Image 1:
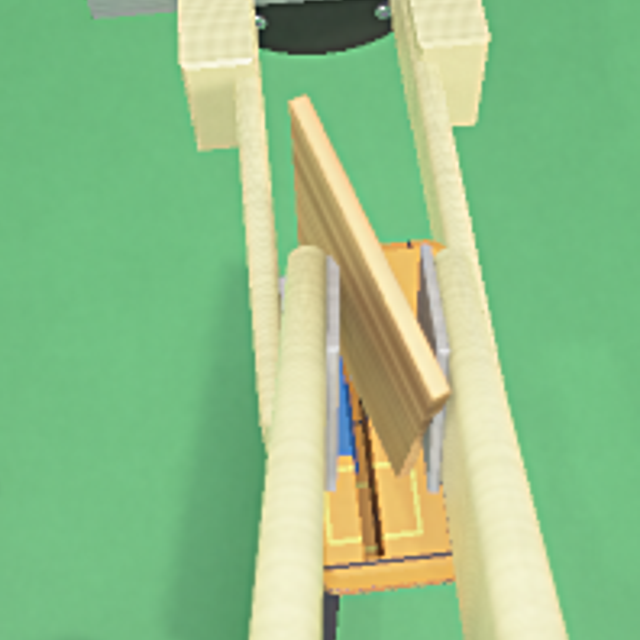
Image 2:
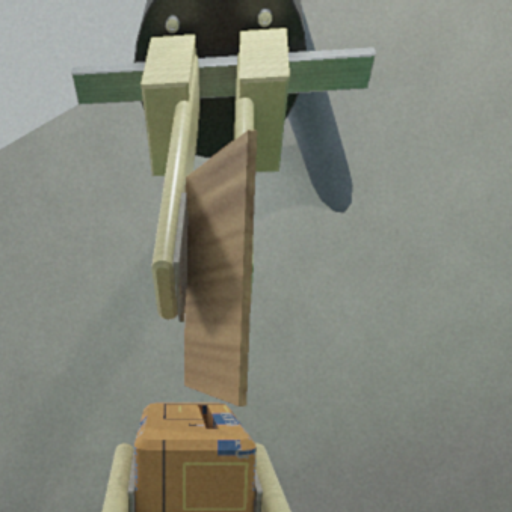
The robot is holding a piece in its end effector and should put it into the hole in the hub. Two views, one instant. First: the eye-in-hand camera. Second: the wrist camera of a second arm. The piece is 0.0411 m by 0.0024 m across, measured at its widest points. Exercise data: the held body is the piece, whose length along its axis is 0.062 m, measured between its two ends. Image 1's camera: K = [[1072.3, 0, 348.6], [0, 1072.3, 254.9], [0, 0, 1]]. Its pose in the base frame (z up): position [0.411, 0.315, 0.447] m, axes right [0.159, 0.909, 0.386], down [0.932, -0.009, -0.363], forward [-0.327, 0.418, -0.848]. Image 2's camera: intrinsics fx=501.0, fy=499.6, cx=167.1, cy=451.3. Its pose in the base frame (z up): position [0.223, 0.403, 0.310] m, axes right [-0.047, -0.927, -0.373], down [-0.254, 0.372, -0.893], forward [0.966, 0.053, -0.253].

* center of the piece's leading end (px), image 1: [353, 367]
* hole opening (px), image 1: [360, 434]
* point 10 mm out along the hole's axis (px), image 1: [362, 423]
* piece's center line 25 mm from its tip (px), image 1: [357, 327]
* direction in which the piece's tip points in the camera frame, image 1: [-0.02, 0.34, 0.94]
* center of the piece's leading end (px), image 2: [211, 394]
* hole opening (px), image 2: [207, 415]
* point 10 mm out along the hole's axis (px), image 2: [207, 383]
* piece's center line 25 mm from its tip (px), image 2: [213, 306]
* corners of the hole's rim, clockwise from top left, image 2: [197, 404], [207, 404], [219, 429], [206, 429]
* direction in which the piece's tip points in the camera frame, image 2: [0.00, 0.96, 0.26]
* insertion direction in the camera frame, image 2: [0.00, 0.97, 0.25]
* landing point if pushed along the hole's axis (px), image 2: [210, 421]
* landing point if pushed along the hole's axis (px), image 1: [352, 378]
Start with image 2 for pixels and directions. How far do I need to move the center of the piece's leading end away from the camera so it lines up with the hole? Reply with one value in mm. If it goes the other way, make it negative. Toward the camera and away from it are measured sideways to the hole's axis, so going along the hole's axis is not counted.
10
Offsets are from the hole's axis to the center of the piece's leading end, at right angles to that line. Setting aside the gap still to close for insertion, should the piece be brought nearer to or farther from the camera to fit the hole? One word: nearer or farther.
farther
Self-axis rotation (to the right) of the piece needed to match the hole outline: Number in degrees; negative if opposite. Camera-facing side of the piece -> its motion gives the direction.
-18
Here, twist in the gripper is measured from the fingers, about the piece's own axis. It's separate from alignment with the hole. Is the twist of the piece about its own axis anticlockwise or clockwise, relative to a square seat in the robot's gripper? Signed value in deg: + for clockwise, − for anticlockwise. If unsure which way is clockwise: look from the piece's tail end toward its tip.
-25
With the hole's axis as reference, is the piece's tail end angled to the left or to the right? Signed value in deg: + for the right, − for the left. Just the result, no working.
0
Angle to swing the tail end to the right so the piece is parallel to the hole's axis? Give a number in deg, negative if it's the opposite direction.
0
